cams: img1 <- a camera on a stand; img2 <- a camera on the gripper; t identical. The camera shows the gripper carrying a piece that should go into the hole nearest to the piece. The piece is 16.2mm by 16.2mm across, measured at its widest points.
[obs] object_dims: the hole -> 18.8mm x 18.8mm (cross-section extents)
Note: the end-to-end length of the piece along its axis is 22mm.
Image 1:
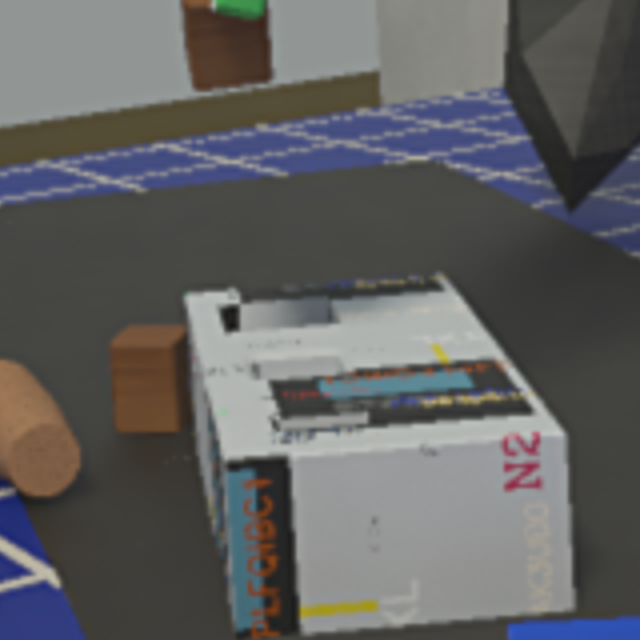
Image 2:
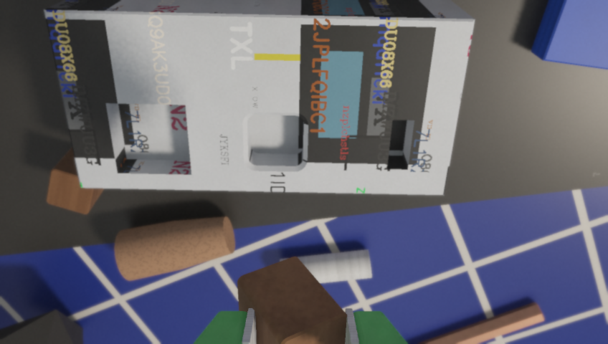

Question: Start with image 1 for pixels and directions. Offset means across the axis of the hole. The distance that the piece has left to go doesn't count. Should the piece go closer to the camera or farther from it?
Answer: Farther
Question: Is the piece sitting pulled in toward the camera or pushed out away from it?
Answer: Pulled in toward the camera, 1.9 mm.
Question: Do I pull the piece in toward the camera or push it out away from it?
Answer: Push it out away from the camera, 1.9 mm.
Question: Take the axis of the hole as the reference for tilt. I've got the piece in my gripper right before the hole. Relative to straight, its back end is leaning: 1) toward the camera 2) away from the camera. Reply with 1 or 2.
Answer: 1
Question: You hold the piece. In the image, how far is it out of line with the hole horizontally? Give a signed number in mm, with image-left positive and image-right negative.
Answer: +10.0 mm
